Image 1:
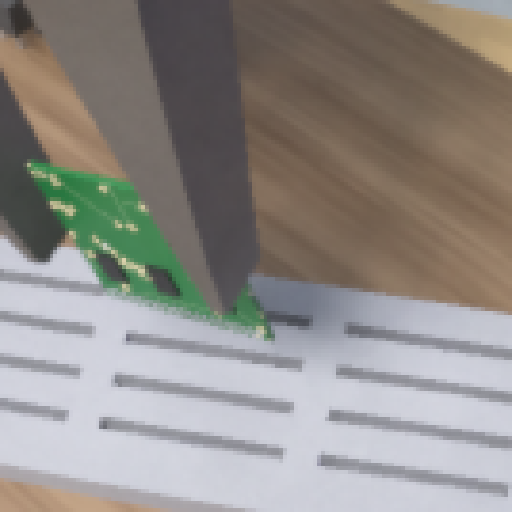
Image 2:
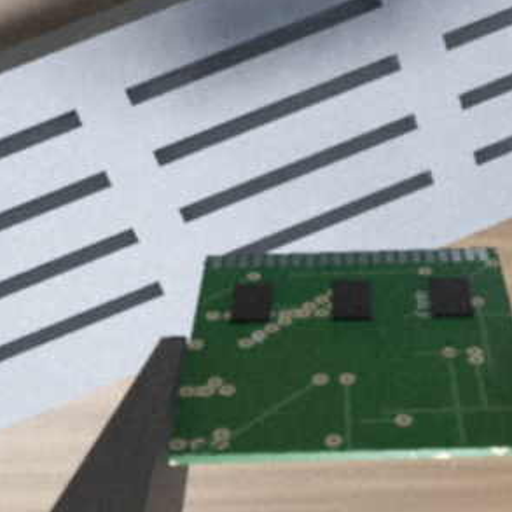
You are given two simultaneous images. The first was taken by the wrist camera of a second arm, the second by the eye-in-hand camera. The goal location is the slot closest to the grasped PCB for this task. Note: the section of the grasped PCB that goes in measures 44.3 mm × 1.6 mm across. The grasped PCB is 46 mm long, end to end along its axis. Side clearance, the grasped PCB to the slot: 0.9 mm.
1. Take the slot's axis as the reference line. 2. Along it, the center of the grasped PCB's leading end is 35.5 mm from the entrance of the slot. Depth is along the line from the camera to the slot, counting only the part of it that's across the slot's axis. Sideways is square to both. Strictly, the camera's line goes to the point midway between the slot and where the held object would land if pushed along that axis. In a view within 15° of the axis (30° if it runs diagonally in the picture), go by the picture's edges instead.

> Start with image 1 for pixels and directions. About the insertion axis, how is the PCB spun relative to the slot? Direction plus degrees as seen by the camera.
CW 15.3°
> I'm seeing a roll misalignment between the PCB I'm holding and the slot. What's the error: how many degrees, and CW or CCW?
15.3° CW
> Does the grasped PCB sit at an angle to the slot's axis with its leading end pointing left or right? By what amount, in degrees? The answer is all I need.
11.7° right
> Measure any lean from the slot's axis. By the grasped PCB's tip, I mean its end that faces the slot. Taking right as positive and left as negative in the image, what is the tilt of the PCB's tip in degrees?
11.7°
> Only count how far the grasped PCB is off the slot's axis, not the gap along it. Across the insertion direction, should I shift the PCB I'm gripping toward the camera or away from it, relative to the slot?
I should shift it toward the camera.
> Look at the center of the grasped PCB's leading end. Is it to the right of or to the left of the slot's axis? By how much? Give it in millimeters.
0.9 mm right
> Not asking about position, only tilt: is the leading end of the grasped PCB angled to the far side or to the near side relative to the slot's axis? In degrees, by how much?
9.3° to the near side
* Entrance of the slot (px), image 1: (201,393)
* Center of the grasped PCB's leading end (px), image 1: (189,316)
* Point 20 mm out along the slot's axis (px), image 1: (193,356)
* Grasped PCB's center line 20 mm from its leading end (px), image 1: (157,261)
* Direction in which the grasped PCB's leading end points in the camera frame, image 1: [0.22, 0.55, 0.81]
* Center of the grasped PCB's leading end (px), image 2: (350,254)
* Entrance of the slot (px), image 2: (299,168)
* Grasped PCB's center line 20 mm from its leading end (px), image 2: (353,330)
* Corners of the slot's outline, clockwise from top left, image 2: (178,208), (414,112), (418,128), (184,223)
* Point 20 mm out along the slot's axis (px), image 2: (327,218)
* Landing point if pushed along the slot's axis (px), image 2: (297,159)
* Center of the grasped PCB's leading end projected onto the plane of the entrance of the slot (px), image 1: (204,387)
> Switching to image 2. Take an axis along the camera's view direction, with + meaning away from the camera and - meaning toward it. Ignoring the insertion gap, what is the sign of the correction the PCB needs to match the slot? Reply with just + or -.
+
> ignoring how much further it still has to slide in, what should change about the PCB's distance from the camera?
make it farther
